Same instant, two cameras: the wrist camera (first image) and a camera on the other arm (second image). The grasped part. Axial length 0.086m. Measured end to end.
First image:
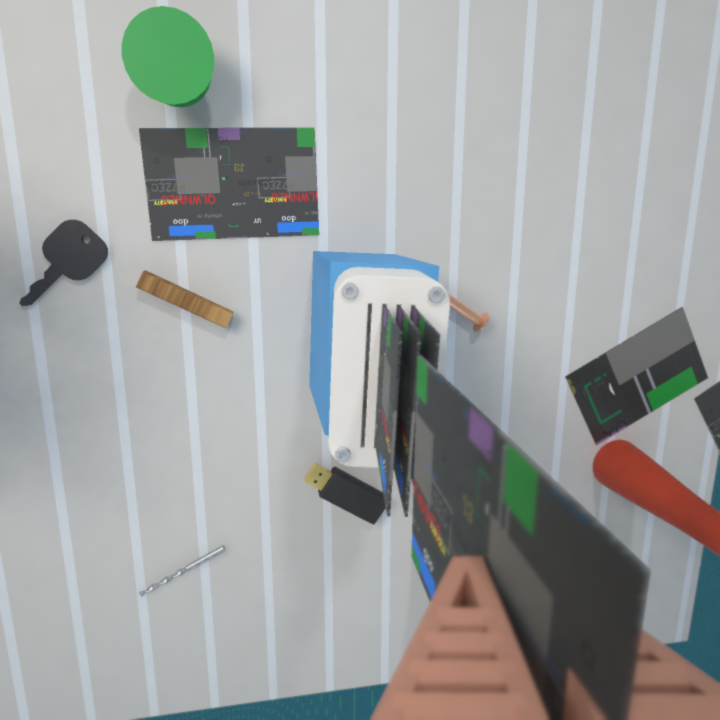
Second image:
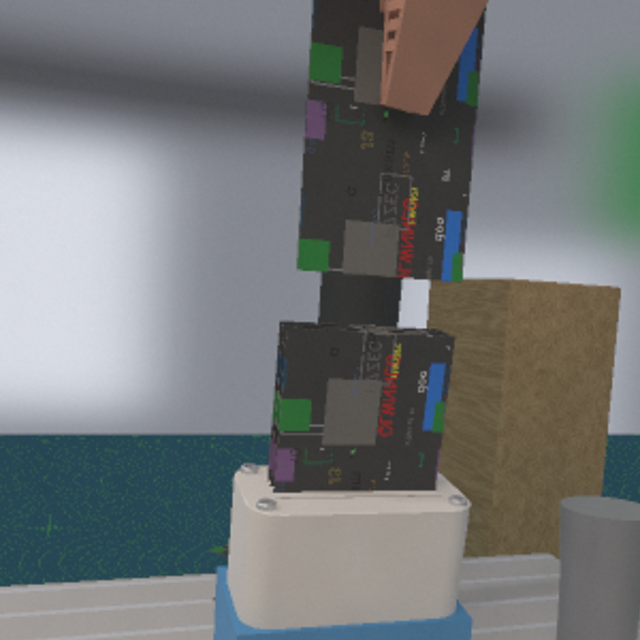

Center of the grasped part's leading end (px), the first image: (415, 460)
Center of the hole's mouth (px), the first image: (366, 378)
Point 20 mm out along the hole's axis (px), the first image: (369, 394)
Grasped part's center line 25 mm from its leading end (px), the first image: (444, 509)
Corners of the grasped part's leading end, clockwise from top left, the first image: (417, 361), (421, 361), (414, 551), (411, 551)
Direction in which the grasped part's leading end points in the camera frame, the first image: [-0.15, -0.24, 0.96]
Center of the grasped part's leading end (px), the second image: (382, 276)
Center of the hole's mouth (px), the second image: (361, 496)
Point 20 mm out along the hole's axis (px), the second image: (368, 435)
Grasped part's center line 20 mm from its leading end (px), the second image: (387, 210)
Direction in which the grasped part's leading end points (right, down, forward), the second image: [-0.08, 0.99, 0.14]
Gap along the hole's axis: 68.2 mm
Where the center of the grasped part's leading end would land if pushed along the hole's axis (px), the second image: (359, 485)
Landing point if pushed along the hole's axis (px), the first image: (390, 384)
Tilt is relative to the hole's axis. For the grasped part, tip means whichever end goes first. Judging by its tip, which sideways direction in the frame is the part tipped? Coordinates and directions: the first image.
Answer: Left
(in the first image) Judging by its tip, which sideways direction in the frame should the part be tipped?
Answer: Right
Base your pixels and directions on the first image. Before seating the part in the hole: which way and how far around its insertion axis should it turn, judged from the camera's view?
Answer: clockwise 2°
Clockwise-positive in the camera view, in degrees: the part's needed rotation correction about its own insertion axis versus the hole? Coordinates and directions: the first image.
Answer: 2°
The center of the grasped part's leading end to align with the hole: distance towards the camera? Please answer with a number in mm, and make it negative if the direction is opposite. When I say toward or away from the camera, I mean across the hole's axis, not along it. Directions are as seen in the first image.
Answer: 4.7
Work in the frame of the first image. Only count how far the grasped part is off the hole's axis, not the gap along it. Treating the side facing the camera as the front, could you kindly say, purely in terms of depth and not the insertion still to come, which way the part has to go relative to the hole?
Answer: Toward the front
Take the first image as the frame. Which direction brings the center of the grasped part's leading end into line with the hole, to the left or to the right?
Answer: Left
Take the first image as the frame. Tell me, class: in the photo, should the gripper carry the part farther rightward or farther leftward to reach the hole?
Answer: It should carry it farther leftward.
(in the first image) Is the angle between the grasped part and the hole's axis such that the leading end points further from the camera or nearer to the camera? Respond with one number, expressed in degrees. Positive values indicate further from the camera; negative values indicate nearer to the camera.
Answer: -2
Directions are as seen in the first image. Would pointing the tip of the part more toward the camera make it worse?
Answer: Yes
